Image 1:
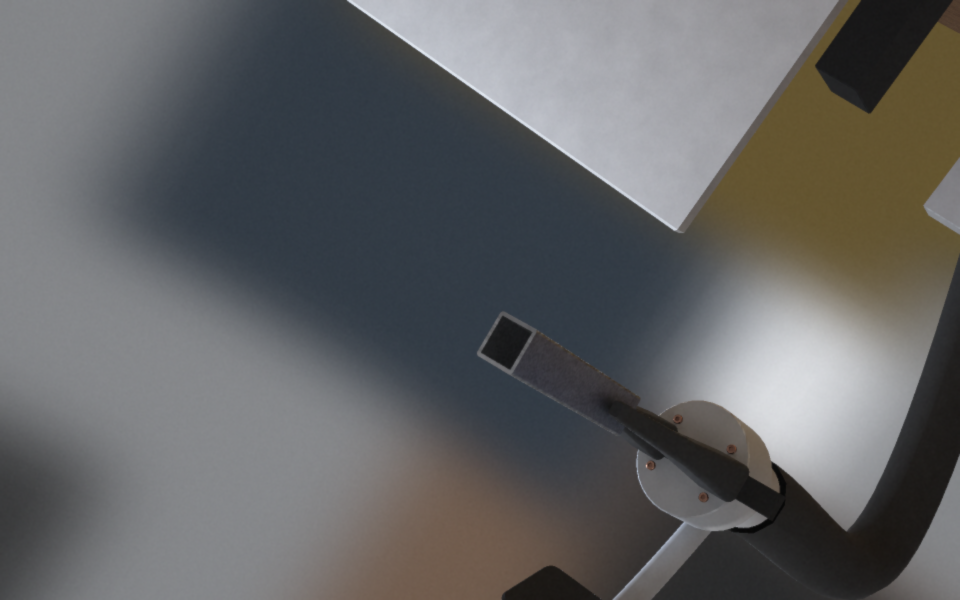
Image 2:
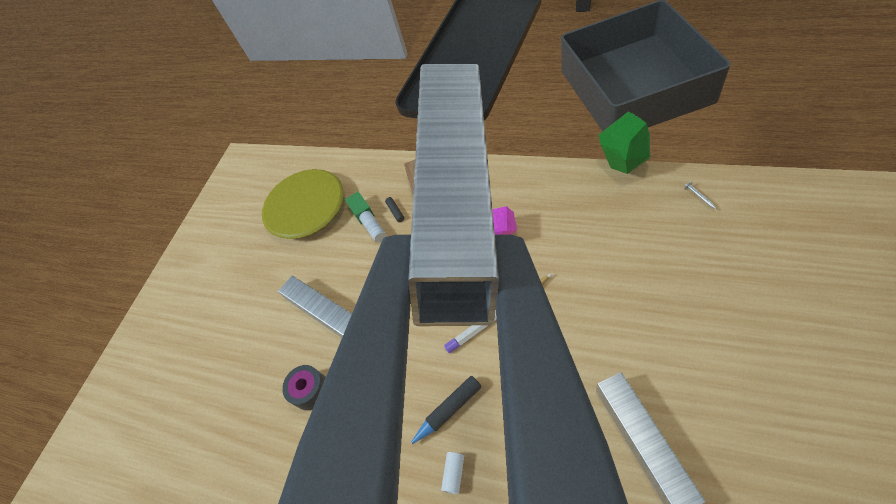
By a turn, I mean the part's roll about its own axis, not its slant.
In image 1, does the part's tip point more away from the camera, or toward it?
Toward
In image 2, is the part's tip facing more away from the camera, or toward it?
Away
